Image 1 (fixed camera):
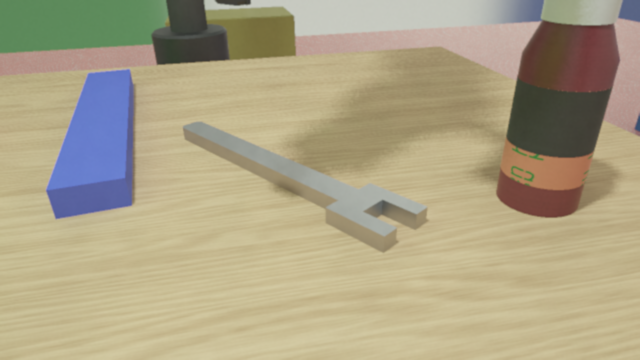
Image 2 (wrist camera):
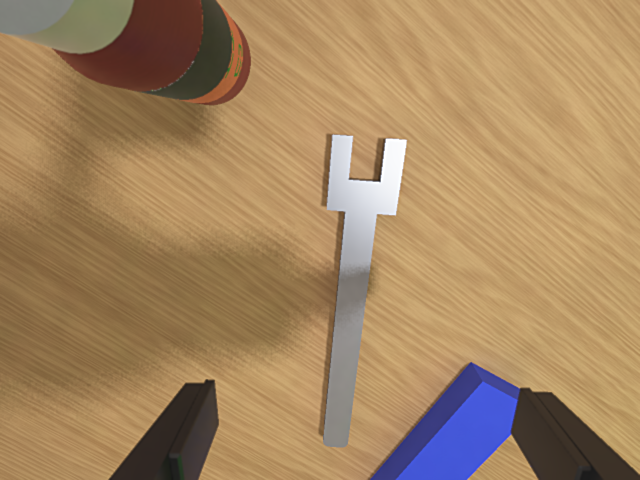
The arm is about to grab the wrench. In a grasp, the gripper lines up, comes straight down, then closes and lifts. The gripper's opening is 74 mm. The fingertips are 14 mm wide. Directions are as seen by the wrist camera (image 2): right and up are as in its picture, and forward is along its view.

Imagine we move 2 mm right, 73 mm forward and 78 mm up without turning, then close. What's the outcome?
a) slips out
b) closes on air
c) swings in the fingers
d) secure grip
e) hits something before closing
d
